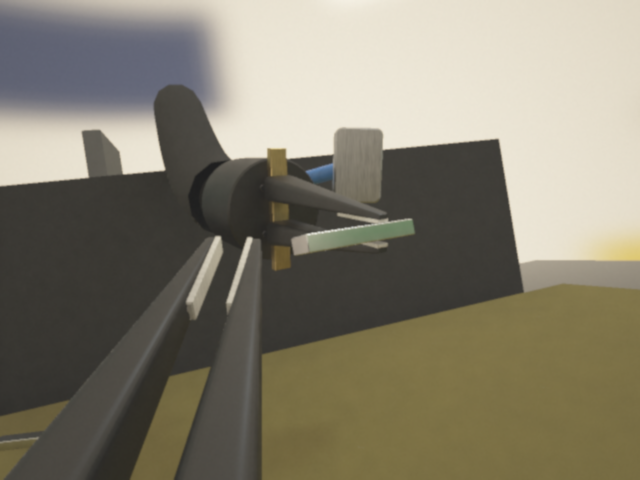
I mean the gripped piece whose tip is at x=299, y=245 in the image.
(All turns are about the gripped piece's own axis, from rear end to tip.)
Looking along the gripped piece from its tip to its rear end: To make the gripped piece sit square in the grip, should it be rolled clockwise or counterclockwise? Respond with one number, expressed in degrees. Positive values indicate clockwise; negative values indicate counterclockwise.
16.9

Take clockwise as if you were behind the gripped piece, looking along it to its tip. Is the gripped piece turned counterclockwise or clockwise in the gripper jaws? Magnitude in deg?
16.9° clockwise
